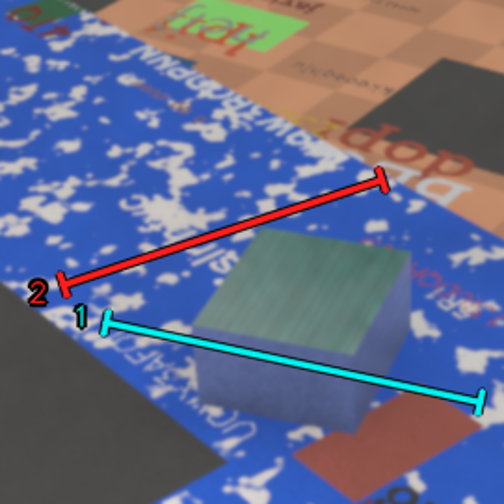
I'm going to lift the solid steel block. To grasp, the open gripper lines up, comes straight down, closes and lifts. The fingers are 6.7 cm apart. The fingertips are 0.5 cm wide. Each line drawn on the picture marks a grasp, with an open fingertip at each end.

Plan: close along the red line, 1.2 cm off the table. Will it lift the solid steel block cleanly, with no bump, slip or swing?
No.
